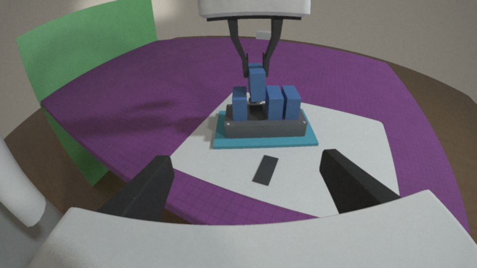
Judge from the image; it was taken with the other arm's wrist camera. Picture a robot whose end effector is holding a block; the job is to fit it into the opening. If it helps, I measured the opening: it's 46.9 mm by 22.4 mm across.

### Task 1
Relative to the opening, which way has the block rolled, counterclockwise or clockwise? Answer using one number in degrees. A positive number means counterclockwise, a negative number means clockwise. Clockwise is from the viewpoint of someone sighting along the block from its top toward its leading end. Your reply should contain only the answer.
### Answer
3
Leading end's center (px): (256, 94)
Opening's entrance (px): (256, 112)
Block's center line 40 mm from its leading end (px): (255, 71)
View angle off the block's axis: 63°
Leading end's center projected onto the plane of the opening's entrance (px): (256, 109)
